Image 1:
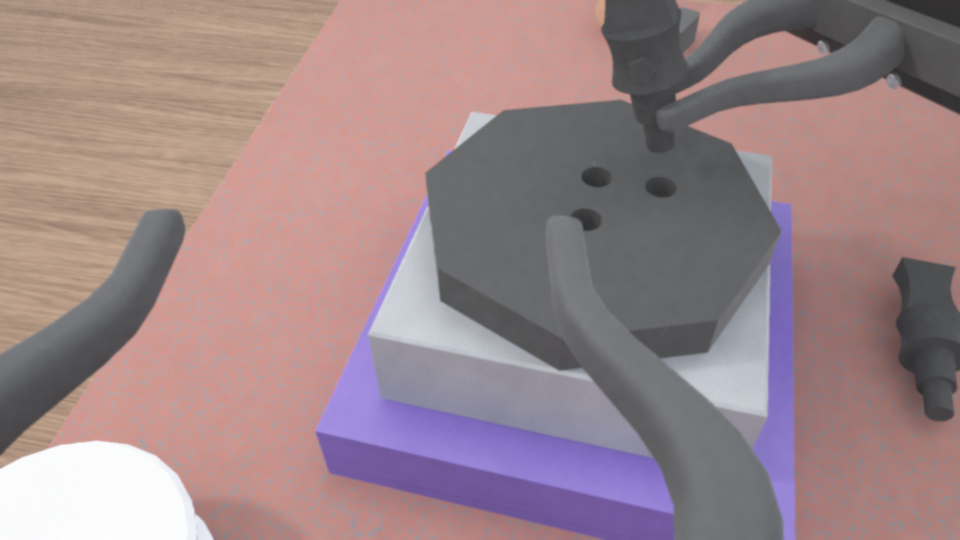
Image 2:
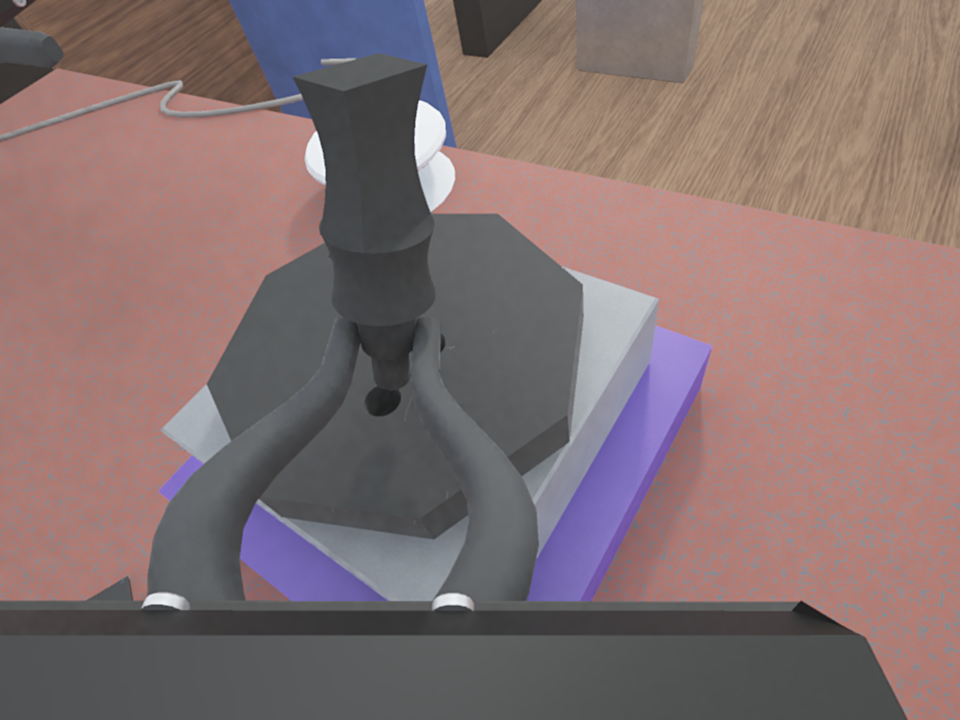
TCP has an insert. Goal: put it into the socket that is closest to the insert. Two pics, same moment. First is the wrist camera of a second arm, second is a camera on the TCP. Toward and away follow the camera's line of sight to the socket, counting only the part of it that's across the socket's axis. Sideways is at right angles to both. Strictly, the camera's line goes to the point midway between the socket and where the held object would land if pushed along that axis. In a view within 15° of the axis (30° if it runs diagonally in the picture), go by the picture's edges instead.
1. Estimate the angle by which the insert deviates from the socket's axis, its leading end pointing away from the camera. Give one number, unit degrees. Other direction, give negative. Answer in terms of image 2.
-6
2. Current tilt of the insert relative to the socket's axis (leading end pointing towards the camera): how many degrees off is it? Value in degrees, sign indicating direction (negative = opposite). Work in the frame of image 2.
6
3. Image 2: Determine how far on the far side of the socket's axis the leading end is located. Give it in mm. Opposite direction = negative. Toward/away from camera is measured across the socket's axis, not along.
-4.5
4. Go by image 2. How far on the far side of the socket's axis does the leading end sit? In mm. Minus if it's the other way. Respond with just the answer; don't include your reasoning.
-4.5
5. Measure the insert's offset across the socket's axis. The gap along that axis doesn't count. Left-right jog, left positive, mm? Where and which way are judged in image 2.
4.9 mm
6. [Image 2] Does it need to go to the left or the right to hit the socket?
left
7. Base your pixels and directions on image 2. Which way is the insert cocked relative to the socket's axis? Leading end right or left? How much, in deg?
Left, 16 degrees
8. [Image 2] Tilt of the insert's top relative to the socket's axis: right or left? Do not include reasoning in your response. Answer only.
Right
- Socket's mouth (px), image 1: [660, 187]
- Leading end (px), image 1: [661, 145]
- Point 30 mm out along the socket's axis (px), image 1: [676, 111]
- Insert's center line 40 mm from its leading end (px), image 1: [642, 31]
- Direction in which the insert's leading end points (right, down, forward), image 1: [0.28, 0.73, 0.62]
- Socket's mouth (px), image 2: [382, 400]
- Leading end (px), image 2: [392, 378]
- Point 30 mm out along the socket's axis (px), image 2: [343, 333]
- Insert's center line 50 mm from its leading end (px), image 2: [374, 193]
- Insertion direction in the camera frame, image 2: [0.16, 0.58, 0.80]
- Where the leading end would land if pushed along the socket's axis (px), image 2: [405, 402]
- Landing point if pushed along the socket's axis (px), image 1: [655, 174]
